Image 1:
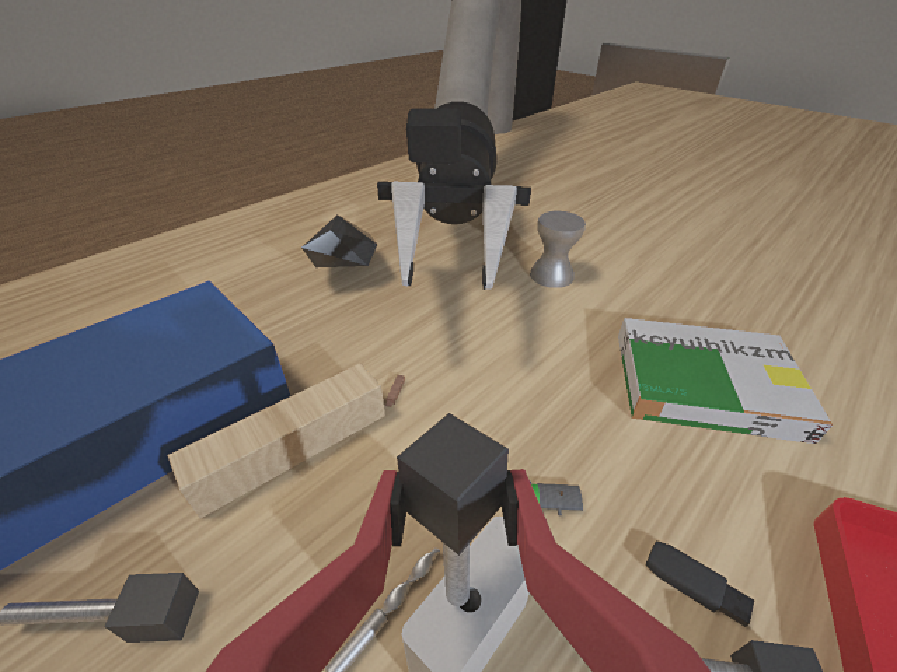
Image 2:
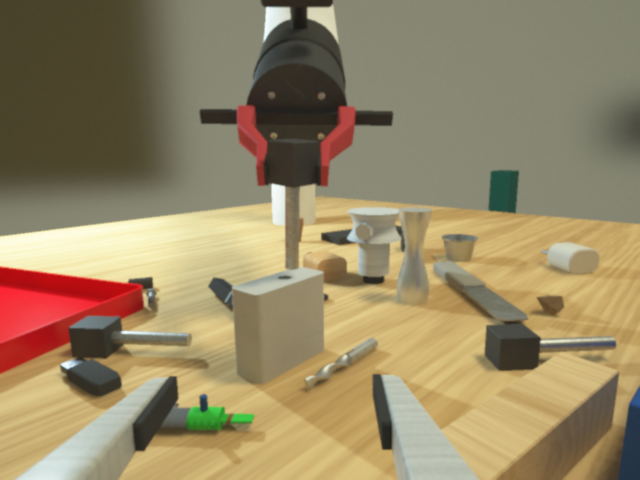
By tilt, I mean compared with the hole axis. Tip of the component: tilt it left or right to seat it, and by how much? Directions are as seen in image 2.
Right by 1.7°
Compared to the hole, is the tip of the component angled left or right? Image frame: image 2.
Left.
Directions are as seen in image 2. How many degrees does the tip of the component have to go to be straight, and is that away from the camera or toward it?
5.2°, toward the camera
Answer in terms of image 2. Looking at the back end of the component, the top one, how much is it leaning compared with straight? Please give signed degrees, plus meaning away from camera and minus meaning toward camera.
-5.2°
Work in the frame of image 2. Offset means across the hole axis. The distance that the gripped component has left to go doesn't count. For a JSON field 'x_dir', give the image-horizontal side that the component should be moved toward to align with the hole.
left
